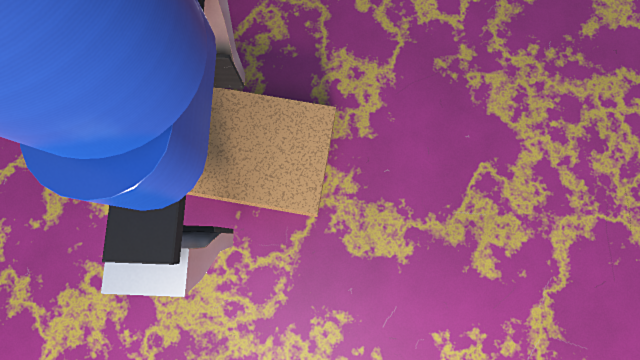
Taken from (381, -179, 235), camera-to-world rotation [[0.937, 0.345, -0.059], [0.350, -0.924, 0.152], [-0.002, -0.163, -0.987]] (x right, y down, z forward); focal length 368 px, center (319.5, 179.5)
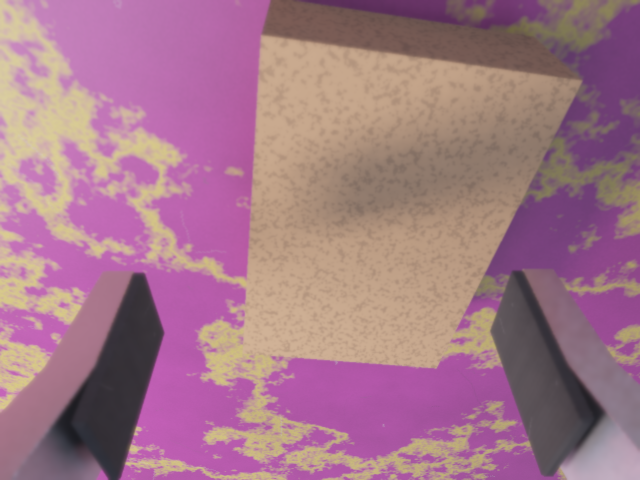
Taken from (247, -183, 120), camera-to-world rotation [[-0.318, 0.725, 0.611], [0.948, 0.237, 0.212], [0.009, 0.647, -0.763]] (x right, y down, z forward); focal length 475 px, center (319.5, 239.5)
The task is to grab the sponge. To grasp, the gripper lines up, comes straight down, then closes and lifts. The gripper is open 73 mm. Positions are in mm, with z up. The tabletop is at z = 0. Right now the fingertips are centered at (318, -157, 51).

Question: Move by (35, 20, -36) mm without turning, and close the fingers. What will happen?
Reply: It's held firmly, and lifts cleanly.

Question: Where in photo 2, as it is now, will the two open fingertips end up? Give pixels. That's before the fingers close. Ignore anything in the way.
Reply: (234, 303) and (459, 302)
